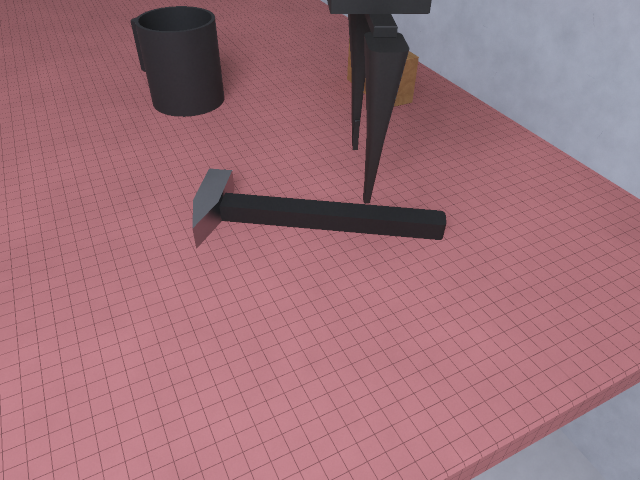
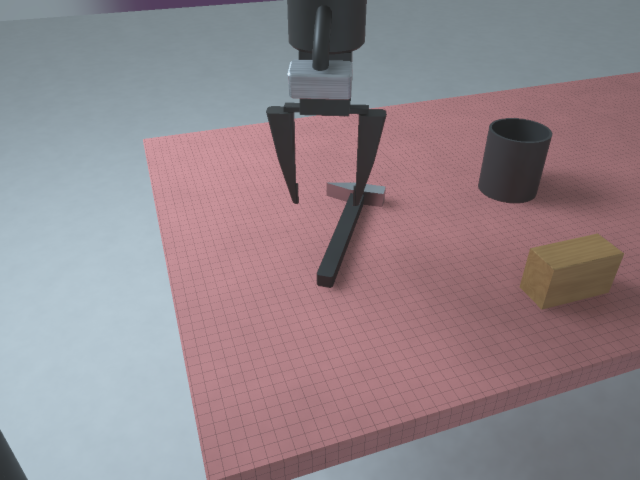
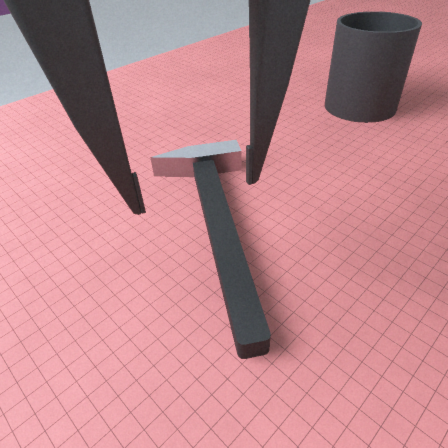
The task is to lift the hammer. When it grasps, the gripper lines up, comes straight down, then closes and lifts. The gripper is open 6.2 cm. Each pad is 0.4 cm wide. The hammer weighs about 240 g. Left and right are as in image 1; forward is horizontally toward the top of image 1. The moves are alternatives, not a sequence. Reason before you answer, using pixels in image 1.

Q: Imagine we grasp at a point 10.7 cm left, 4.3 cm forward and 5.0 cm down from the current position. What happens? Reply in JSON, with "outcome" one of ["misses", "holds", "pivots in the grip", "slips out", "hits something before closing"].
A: Open fingertips: (229, 171) and (224, 215)
Their height above the table: 1.2 cm
Way in: clear.
The fingers overlap it by 0.9 cm from their tips.
Width at the pads: 4.5 cm
Once gripped, the pads press on it about 10° from head-on.
Weight: about 240 g
Center of mass: (227, 203), 1.3 cm horizontally from the middle of where it's gripped
The pads can hold that.
Answer: {"outcome": "holds"}

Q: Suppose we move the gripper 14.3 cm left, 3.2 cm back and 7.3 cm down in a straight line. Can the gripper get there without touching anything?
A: Path of the gripper's tip: (360, 173) to (169, 274)
Height above the table: 6.2 cm to -1.0 cm
After 12.2 cm, a finger hits the hammer at (215, 204).
Answer: No
